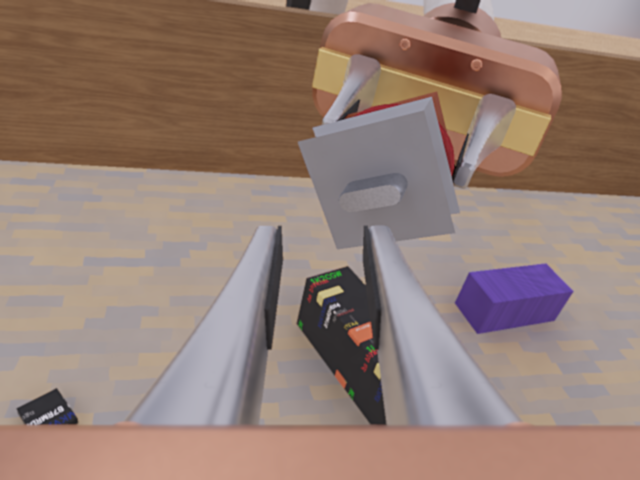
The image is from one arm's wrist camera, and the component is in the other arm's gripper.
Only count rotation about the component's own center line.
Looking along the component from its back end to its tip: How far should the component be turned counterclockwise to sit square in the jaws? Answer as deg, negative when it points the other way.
32

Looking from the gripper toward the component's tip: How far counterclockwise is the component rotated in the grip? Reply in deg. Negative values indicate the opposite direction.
-32

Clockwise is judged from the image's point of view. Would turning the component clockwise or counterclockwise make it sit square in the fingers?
clockwise
